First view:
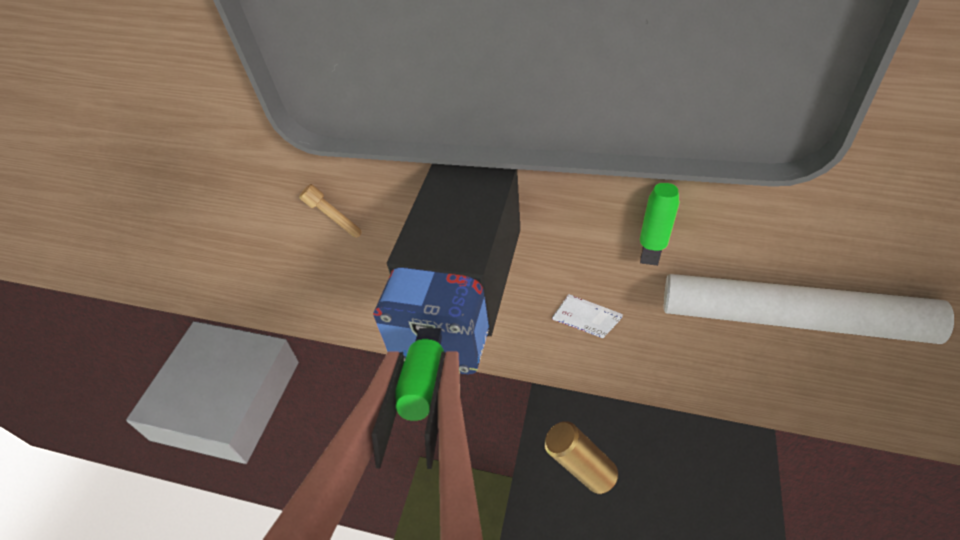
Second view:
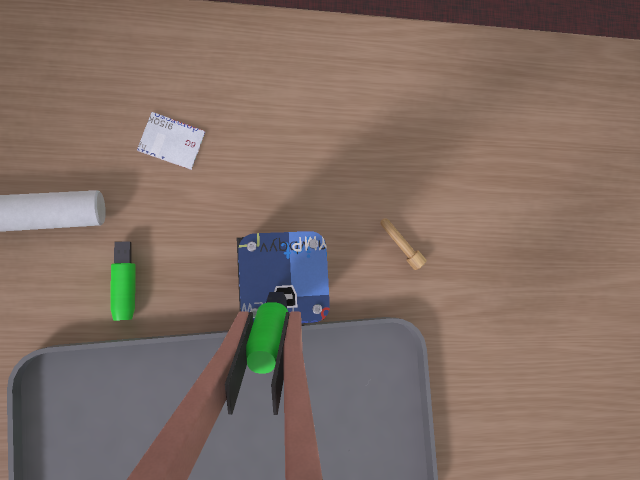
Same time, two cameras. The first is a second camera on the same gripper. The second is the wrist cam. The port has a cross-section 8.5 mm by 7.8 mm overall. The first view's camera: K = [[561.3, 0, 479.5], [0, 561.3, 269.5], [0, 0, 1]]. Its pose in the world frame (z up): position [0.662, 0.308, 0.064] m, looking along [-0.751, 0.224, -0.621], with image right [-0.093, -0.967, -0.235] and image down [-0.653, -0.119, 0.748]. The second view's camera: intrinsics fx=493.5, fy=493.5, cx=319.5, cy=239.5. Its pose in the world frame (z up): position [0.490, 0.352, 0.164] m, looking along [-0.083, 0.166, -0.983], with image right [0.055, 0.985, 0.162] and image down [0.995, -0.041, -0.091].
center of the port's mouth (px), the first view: (423, 330)
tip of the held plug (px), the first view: (430, 336)
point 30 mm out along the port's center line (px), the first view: (397, 404)
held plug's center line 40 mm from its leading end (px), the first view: (414, 402)
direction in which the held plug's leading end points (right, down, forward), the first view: [0.04, -0.38, 0.92]
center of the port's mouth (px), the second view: (284, 296)
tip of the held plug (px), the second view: (276, 299)
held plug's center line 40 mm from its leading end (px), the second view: (262, 358)
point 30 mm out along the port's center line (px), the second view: (292, 298)
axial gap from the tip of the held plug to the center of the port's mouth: 2.5 mm
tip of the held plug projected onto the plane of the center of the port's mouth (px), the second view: (276, 299)
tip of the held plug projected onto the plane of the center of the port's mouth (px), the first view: (432, 330)
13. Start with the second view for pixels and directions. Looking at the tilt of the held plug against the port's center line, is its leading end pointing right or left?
right
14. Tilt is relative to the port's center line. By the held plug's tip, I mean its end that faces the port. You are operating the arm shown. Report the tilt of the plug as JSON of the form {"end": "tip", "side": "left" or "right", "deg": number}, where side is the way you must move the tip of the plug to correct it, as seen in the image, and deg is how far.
{"end": "tip", "side": "left", "deg": 10.7}
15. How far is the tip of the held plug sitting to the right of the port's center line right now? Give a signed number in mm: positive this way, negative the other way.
-3.5
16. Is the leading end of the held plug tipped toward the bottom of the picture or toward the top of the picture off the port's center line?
up
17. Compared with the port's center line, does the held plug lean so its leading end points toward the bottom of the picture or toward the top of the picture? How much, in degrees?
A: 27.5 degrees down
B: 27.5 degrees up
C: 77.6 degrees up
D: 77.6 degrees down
B
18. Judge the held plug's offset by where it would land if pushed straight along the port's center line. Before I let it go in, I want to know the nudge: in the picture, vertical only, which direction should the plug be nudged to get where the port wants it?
Up
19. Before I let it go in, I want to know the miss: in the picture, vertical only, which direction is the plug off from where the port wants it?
Down
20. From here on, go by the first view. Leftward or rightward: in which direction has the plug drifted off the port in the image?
Rightward
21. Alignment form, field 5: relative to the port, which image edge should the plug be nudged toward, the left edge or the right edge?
Left edge
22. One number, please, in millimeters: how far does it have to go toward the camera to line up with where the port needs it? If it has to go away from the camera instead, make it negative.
-2.0 mm
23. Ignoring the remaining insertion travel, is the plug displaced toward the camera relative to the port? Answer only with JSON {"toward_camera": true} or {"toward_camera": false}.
{"toward_camera": true}
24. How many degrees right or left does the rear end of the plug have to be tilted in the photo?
2.4° left.
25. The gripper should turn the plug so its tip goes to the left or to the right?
So the tip goes to the right.
